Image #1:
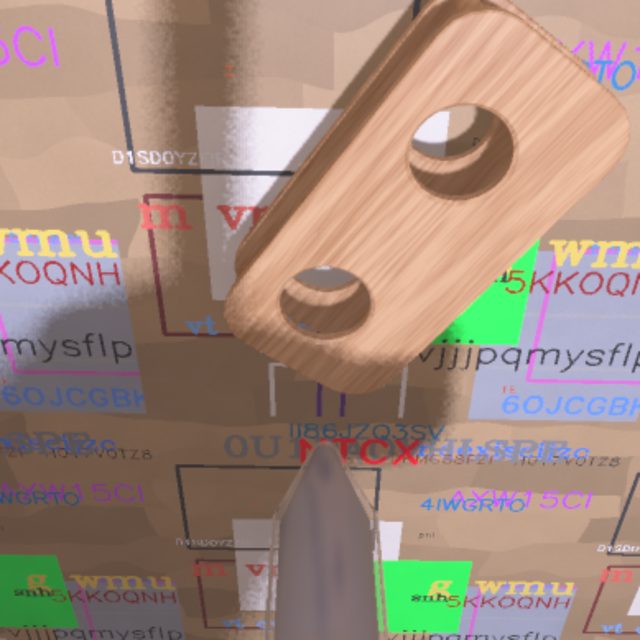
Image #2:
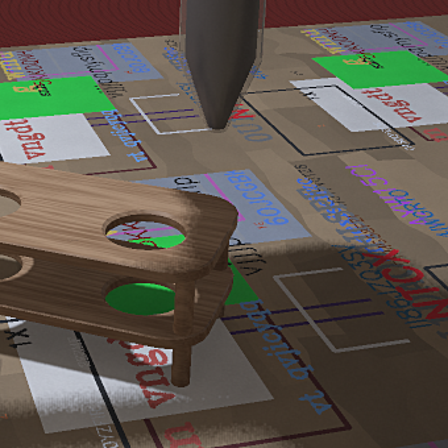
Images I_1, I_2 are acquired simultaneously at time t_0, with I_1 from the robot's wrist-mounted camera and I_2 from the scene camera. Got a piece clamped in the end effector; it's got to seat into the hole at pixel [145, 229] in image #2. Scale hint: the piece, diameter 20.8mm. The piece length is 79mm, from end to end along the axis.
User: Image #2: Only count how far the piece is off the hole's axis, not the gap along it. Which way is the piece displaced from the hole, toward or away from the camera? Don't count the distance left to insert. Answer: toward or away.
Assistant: away
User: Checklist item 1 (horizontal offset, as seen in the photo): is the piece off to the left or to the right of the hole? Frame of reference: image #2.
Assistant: Right
